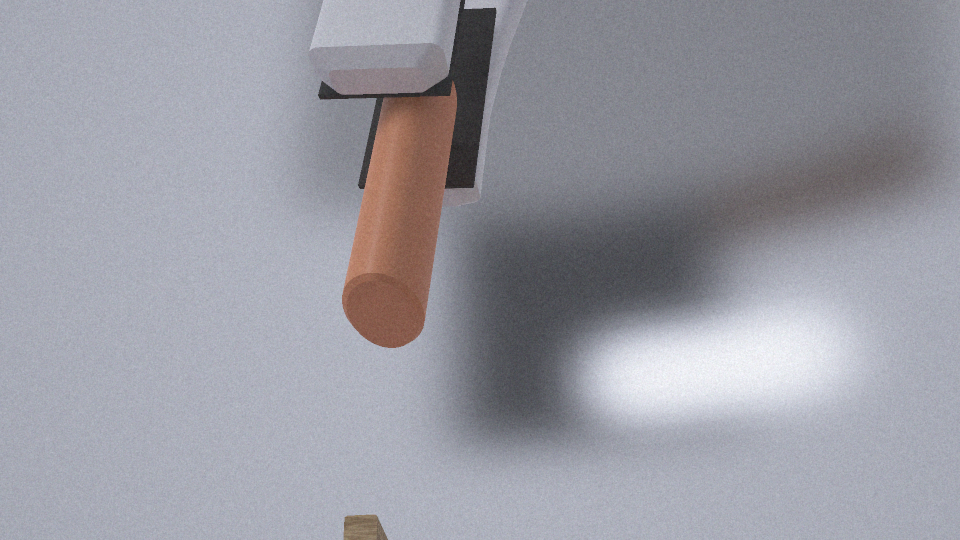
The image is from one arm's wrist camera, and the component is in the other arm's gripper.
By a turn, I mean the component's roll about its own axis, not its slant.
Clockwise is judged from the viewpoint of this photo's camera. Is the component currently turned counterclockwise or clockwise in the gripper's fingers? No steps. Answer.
clockwise
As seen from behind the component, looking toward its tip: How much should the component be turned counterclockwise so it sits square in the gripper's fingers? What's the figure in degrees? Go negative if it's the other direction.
-9
